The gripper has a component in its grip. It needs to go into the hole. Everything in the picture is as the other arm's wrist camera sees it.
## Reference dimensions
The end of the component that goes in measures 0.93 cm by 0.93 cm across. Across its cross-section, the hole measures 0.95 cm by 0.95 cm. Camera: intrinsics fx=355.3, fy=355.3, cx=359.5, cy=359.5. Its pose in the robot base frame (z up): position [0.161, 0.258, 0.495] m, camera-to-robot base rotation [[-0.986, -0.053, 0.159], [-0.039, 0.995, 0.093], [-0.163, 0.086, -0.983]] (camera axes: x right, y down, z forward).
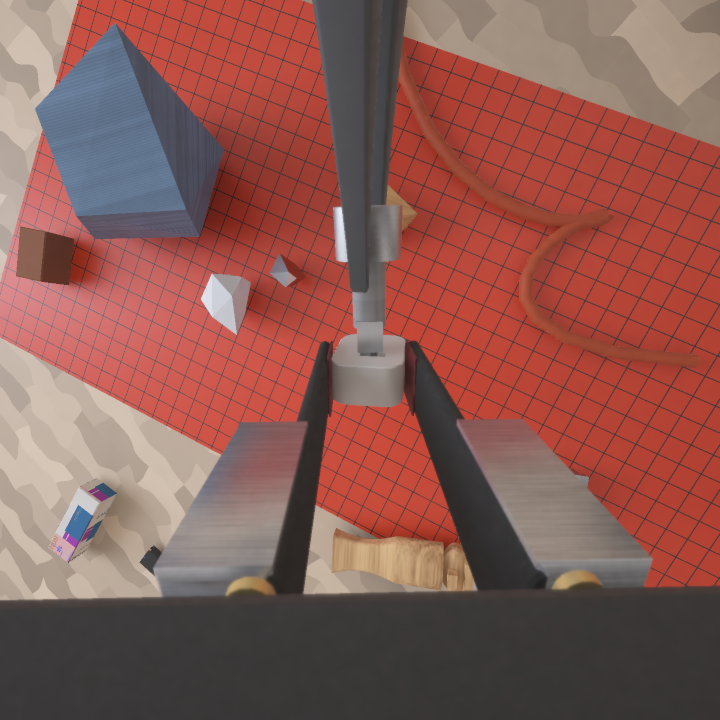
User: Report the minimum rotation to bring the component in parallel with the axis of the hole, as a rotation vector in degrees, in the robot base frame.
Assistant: [1, 0, 0]
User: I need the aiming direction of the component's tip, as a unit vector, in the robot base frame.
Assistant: [0.00, 0.94, -0.35]
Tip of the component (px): (369, 348)
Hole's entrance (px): (373, 351)
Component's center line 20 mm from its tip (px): (369, 296)
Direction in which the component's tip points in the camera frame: [0.03, 0.90, 0.43]
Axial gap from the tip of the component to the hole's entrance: 1.3 mm
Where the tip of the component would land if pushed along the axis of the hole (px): (369, 351)
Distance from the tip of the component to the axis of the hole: 1.4 mm
